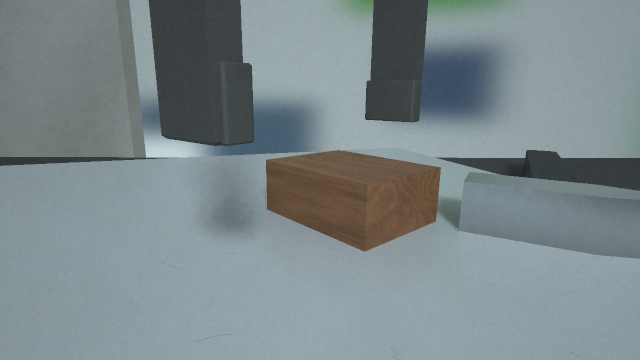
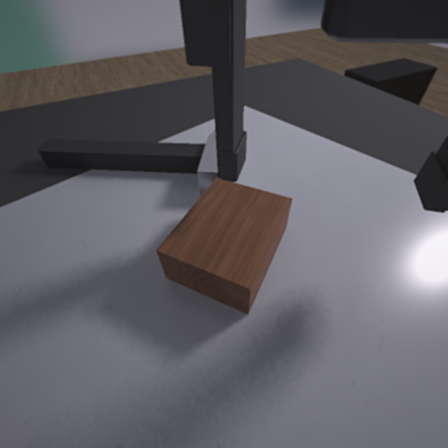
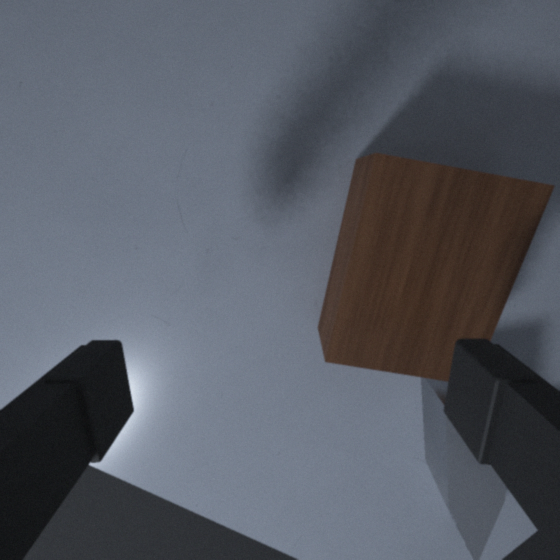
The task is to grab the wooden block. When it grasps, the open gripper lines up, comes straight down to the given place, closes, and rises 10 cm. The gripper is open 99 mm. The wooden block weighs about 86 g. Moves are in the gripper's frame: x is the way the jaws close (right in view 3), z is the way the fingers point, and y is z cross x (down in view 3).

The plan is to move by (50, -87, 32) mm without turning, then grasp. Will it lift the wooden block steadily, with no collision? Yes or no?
No

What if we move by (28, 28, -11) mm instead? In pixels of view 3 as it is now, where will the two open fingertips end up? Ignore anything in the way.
(218, 476) and (547, 478)

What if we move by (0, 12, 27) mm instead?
(164, 364) and (410, 364)

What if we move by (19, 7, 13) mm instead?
(202, 374) and (483, 374)
